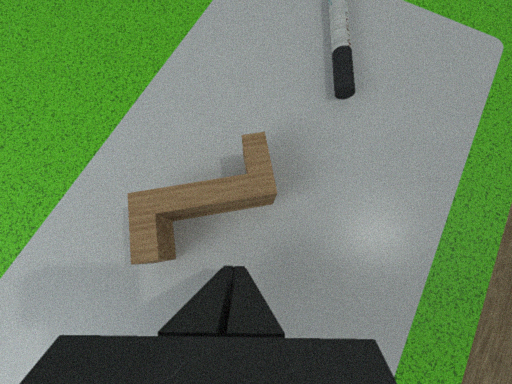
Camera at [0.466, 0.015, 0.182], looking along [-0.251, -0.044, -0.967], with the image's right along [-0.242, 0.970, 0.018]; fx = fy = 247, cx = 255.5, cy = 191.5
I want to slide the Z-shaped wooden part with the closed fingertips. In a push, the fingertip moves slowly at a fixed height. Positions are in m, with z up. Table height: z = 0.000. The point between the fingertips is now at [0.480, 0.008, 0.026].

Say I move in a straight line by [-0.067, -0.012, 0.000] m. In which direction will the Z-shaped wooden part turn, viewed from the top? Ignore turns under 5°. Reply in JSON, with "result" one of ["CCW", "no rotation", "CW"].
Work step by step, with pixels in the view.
The push goes from [234, 278] to [243, 171].
In the view, it goes mostly up.
The center of mass is at [207, 199].
The push's line passes right of the center of mass.
Pushing up, right of the center of mass, turns it counterclockwise.
Answer: {"result": "CCW"}
